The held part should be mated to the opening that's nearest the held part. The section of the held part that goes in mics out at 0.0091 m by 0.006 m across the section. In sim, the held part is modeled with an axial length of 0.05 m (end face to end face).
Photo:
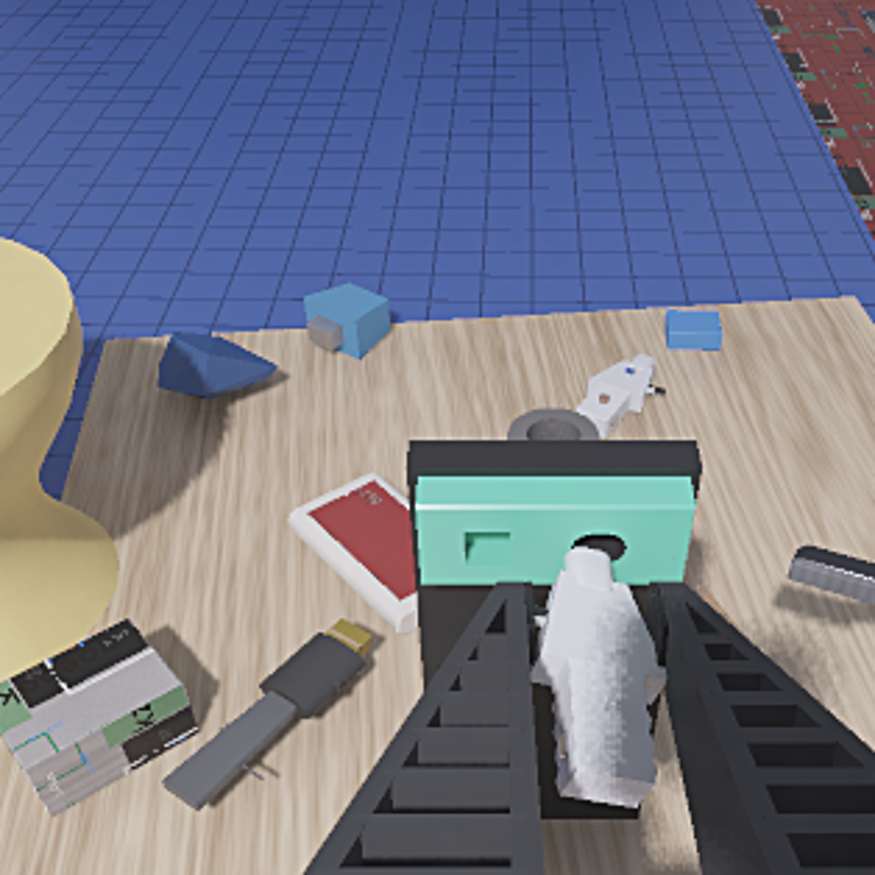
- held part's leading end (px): [587, 559]
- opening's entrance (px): [598, 548]
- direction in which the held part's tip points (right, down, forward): [-0.01, -0.75, 0.66]
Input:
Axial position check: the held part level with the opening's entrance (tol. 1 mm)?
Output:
yes
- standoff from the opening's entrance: 0.3 mm
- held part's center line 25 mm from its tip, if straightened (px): [596, 658]
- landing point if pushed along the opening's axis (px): [587, 558]
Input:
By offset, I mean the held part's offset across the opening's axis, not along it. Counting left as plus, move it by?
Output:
-2.4 mm
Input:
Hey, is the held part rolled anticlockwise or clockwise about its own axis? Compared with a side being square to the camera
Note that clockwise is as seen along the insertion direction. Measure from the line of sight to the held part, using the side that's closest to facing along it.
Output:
clockwise
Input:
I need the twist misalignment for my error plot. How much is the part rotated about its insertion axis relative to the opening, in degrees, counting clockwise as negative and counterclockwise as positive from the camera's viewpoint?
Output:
-17.6°
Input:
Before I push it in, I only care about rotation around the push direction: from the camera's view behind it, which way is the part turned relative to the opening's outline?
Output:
Clockwise
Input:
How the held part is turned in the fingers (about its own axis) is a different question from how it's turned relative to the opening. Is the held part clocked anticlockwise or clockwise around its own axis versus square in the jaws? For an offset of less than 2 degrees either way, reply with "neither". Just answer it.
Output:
clockwise
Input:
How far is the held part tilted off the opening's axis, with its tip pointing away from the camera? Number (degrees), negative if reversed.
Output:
-2.5
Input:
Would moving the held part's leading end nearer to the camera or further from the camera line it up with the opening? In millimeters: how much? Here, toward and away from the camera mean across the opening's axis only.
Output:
2.2 mm nearer
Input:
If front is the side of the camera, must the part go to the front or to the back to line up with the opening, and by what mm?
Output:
To the front, 2.2 mm.
